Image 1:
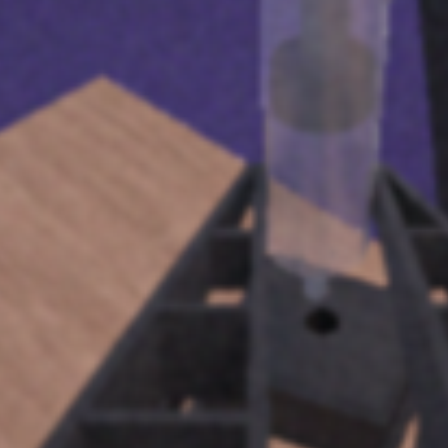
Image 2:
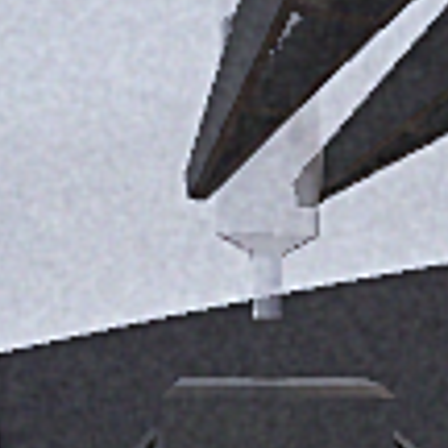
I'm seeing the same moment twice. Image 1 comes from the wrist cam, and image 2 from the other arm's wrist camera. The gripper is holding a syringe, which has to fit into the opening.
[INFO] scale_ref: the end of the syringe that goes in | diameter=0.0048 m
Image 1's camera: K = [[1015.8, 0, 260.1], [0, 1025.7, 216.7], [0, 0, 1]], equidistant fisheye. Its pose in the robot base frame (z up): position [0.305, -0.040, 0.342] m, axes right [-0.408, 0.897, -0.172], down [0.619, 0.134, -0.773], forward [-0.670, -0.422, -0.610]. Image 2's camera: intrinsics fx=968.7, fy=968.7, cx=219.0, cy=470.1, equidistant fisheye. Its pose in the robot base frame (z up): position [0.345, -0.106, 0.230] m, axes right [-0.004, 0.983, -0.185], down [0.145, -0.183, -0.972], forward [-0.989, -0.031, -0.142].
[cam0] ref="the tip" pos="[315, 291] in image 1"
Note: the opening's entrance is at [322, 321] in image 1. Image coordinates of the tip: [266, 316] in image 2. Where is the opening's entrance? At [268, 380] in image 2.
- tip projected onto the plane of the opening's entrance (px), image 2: [266, 381]
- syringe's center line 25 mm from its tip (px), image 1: [319, 178]
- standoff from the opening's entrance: 9.8 mm
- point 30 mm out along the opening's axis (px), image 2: [268, 186]
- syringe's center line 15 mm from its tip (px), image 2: [267, 217]
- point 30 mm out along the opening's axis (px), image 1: [329, 186]

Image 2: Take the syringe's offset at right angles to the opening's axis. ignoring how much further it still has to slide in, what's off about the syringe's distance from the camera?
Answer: it's too close

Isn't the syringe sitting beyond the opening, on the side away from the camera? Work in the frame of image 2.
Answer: No
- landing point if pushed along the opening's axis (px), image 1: [313, 331]
